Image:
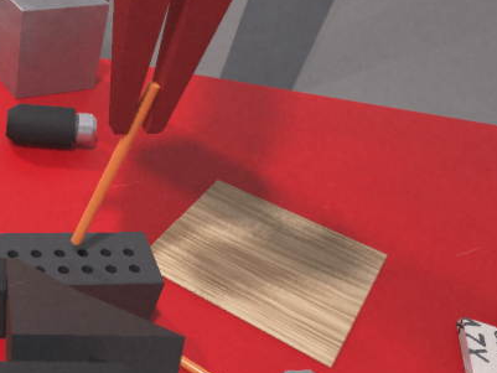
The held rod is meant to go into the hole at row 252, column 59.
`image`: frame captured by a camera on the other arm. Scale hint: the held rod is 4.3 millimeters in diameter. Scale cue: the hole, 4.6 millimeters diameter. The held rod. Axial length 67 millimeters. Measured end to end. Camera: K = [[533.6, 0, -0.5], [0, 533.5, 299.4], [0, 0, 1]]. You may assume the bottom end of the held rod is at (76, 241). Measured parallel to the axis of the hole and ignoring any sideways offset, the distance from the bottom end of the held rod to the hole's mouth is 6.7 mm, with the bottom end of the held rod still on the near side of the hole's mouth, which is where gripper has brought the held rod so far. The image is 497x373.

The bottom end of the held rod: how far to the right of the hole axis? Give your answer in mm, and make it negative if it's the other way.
+5.5

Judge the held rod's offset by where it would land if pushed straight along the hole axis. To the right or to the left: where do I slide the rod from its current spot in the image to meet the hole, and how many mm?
To the left, 5.5 mm

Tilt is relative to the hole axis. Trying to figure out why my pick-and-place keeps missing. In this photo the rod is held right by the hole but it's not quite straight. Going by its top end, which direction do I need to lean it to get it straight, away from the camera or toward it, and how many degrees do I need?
Toward the camera, 5°

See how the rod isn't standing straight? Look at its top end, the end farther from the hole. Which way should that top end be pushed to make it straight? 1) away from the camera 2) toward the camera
2

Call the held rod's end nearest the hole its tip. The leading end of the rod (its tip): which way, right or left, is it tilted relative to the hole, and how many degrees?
Left, 12°
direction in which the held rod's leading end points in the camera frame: [-0.28, 0.67, 0.68]
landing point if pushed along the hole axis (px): (73, 253)
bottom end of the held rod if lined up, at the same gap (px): (62, 240)
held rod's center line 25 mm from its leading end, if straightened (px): (86, 190)
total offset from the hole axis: 5.6 mm
